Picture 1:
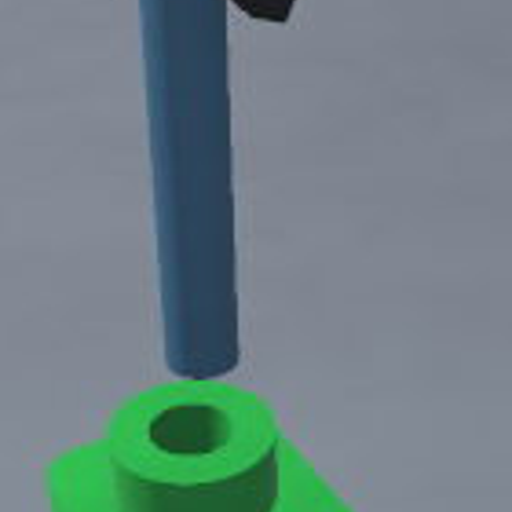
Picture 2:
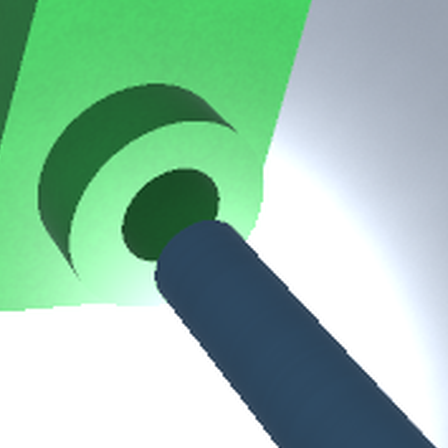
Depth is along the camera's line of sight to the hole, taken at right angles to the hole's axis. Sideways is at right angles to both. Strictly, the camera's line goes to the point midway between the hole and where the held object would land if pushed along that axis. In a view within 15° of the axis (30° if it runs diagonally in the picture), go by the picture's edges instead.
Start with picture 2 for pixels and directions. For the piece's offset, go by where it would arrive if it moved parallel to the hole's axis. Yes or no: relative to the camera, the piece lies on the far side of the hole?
No
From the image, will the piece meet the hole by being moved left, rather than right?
No
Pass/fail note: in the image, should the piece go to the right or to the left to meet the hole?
To the right
